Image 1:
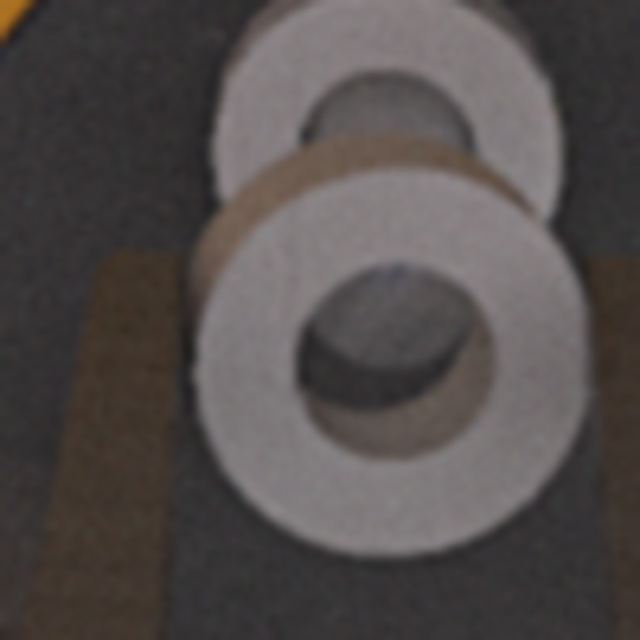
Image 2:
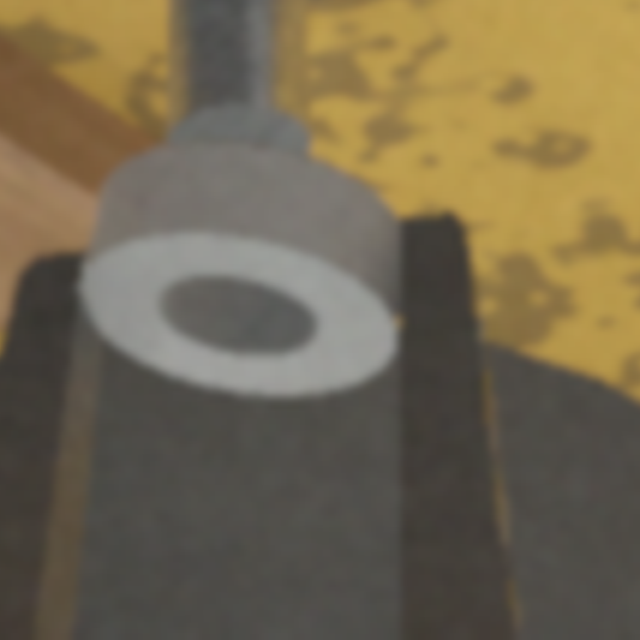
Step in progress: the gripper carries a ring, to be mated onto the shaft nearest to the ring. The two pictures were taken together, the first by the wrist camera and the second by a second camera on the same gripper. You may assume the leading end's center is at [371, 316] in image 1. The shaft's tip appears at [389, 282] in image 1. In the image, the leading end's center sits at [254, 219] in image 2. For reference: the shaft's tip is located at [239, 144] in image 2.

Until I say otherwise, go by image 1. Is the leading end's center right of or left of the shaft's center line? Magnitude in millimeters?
0.6 mm left
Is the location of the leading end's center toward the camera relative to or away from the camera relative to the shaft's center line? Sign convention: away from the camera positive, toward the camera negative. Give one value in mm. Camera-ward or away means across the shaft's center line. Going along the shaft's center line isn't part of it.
-0.1
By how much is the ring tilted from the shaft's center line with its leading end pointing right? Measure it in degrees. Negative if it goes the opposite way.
-10
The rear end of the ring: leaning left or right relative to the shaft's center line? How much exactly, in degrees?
10 deg right
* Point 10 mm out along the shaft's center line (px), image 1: [392, 388]
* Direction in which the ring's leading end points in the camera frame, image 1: [-0.07, -0.12, 0.99]
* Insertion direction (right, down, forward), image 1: [0.10, -0.12, 0.99]
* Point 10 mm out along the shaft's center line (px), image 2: [240, 364]
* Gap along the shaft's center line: 3.6 mm
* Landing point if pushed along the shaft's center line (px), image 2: [253, 143]
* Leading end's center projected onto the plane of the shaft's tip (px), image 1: [371, 280]
